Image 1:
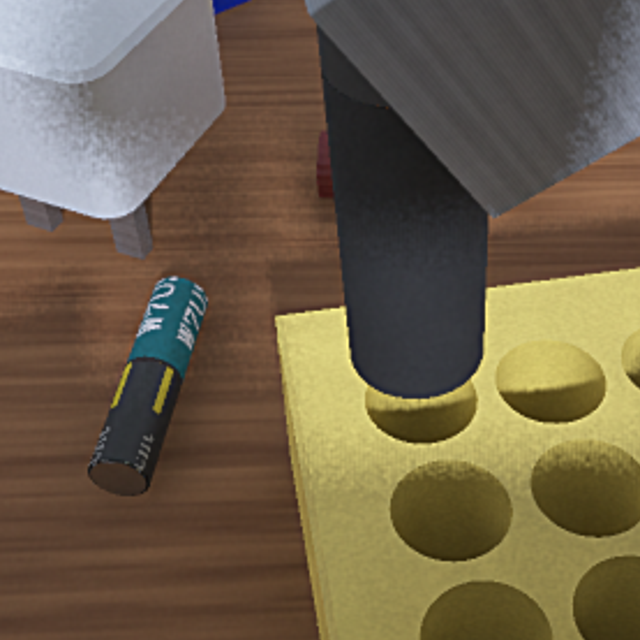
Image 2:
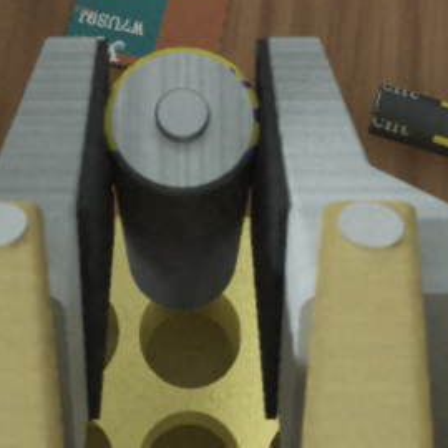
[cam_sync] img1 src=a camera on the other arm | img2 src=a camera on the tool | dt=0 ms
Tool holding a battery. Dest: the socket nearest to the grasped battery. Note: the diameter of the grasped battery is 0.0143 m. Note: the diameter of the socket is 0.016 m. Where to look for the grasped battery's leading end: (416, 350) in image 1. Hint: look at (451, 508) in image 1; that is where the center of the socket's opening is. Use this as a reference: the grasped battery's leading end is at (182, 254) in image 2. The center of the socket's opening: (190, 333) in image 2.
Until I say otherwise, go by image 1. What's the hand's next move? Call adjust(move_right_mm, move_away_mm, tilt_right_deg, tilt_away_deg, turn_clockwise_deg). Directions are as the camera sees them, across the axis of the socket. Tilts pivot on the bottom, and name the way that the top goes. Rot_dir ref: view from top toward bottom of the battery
adjust(4.9, 2.6, 2, 1, 0)
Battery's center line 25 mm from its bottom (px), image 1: (410, 160)
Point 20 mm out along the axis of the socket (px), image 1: (458, 410)
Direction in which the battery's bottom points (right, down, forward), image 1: [0.03, 0.65, 0.76]
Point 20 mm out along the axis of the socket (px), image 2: (191, 313)
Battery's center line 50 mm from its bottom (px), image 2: (182, 117)
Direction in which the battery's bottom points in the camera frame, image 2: [0.00, 0.49, 0.87]
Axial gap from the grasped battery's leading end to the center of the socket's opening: 32.7 mm
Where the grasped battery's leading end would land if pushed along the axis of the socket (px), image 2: (182, 297)
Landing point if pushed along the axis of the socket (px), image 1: (412, 523)
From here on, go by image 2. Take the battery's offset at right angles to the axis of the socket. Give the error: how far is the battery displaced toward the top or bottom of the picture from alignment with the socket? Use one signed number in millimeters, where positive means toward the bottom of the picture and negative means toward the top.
-5.4 mm
